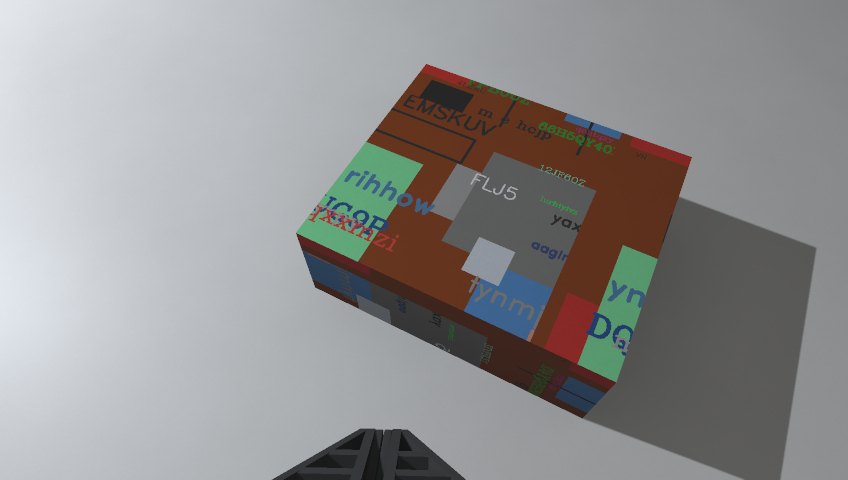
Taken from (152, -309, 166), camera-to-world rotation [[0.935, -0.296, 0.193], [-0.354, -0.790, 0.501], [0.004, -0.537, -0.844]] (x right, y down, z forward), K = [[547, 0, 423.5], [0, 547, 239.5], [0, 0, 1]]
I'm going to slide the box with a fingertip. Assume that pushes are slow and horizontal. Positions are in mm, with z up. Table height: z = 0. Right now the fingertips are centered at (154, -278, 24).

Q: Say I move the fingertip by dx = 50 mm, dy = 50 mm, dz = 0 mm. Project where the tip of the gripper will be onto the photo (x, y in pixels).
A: (485, 230)

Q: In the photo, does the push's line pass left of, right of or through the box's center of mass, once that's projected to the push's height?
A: Through it

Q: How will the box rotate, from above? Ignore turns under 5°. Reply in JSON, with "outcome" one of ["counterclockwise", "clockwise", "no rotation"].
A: {"outcome": "no rotation"}

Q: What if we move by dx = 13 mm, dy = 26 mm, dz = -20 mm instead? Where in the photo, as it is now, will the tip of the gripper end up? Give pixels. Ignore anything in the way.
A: (401, 364)

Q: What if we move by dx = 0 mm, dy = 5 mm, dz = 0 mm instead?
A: (377, 428)

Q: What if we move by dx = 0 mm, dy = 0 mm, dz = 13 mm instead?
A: (379, 435)

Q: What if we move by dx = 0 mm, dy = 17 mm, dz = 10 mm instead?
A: (359, 370)

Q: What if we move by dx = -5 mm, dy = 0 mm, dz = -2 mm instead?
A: (365, 457)
